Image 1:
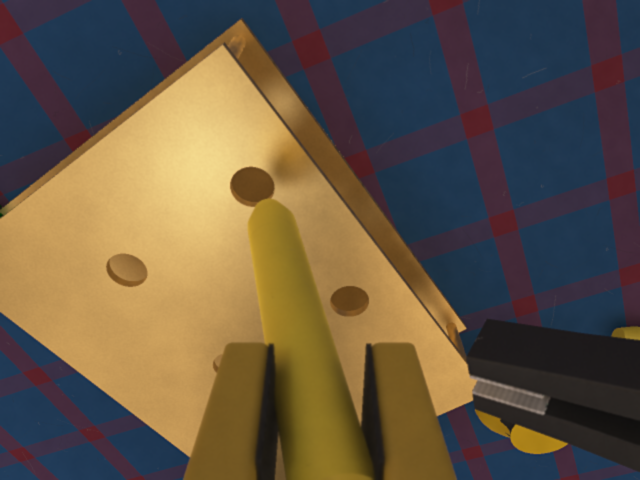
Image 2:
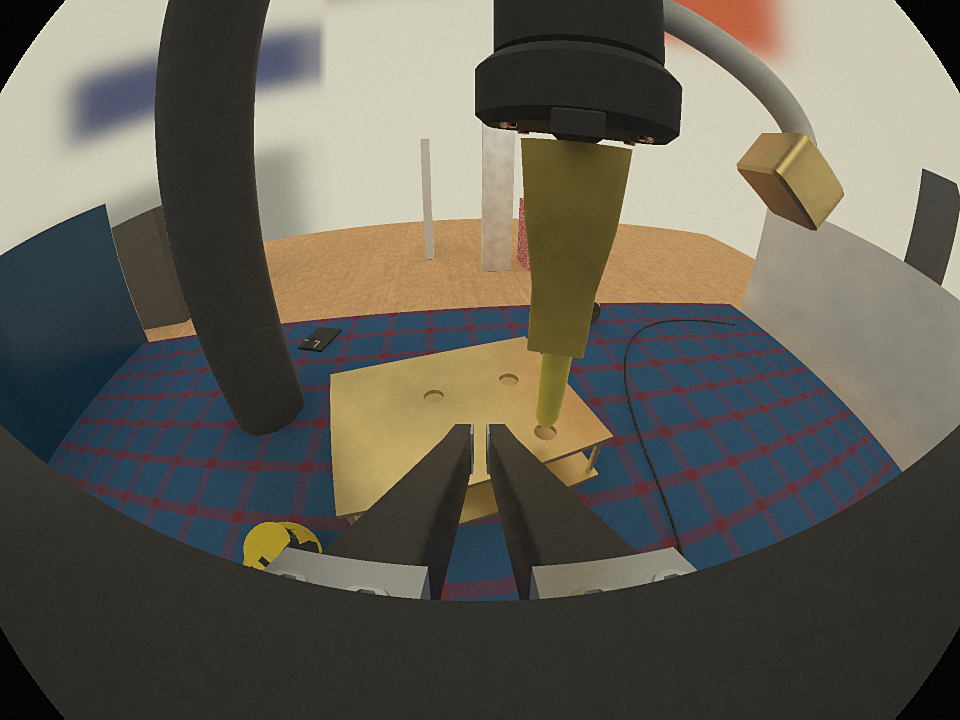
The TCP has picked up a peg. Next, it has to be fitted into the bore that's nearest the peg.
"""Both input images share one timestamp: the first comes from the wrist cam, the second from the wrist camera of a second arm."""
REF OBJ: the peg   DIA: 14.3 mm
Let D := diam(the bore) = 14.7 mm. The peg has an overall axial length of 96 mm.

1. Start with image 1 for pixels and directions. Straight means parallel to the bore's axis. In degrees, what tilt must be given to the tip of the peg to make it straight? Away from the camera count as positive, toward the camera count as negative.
-3°
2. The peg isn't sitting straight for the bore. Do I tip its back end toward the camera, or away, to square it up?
Away
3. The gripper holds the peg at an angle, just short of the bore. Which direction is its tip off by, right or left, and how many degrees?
Left, 11 degrees
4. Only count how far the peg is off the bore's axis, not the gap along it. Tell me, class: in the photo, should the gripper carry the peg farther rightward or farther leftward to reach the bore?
It should carry it farther leftward.
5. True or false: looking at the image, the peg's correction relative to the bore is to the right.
False
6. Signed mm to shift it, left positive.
6.6 mm
